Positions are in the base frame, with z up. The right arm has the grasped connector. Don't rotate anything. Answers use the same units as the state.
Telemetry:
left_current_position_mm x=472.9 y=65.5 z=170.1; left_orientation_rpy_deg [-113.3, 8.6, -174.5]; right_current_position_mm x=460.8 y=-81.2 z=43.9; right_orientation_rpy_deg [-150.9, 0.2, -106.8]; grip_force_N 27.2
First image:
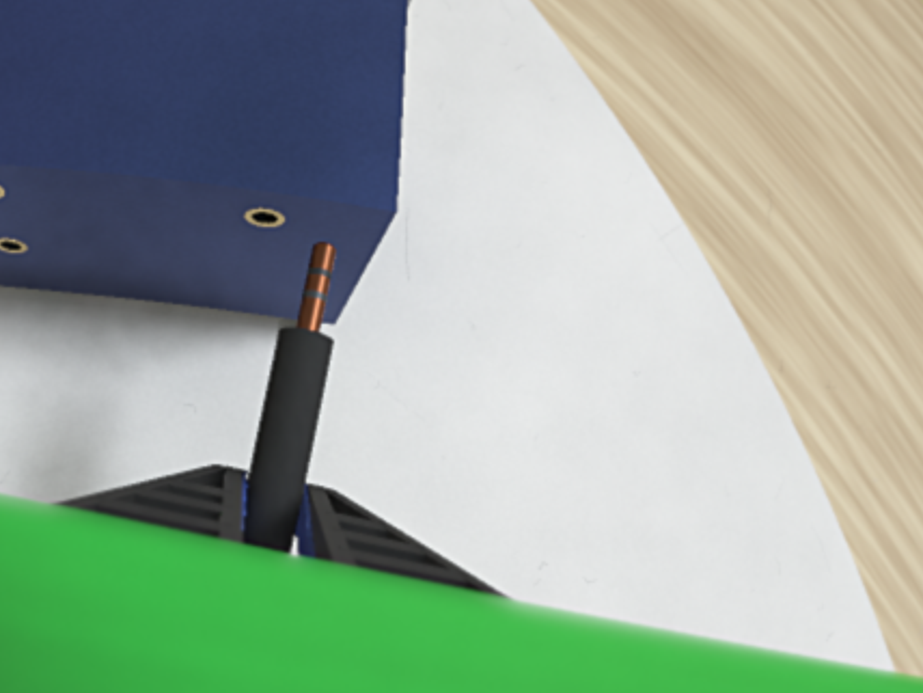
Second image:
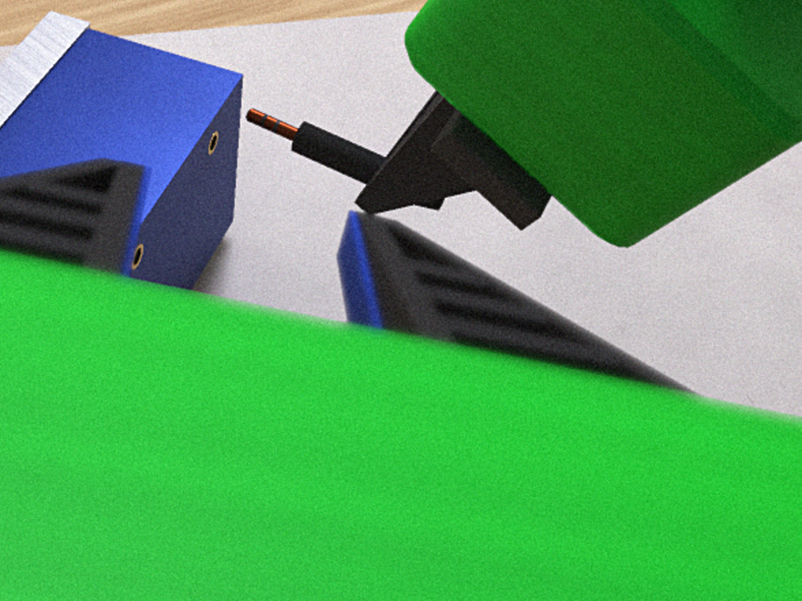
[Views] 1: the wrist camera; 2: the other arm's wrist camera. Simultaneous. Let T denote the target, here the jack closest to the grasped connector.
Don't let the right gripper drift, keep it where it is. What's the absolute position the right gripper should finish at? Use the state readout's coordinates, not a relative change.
x=460.8 y=-81.2 z=43.9

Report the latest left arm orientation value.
[-113.3, 8.6, -174.5]
